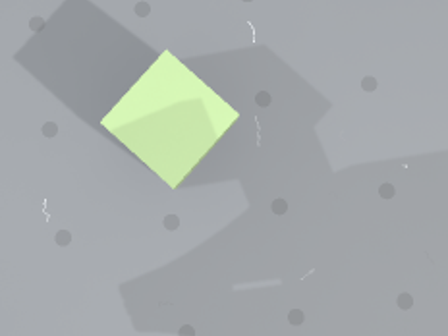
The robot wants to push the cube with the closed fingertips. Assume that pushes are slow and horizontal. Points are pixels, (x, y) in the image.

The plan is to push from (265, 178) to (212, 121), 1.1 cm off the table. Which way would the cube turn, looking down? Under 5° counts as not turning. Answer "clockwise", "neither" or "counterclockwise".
counterclockwise
